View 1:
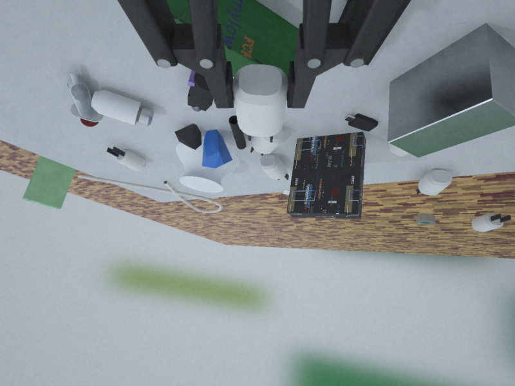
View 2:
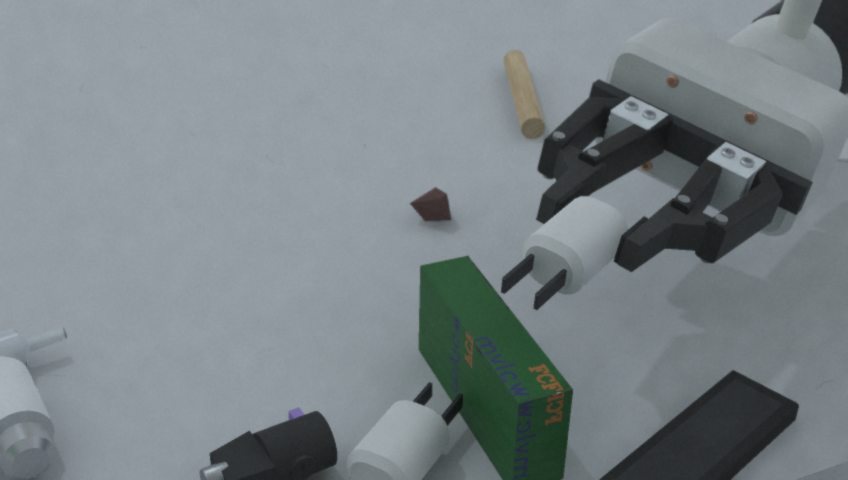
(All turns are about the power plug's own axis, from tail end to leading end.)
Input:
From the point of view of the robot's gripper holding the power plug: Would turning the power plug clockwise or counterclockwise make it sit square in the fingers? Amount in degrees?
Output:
5 degrees counterclockwise
